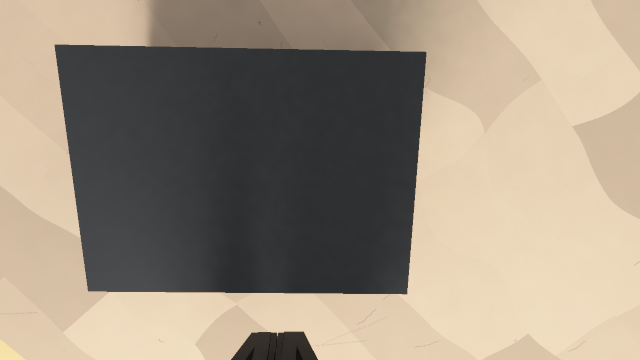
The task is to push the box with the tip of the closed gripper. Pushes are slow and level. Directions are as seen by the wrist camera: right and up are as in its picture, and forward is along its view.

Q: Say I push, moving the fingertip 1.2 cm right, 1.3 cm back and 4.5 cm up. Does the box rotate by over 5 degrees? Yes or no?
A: Yes
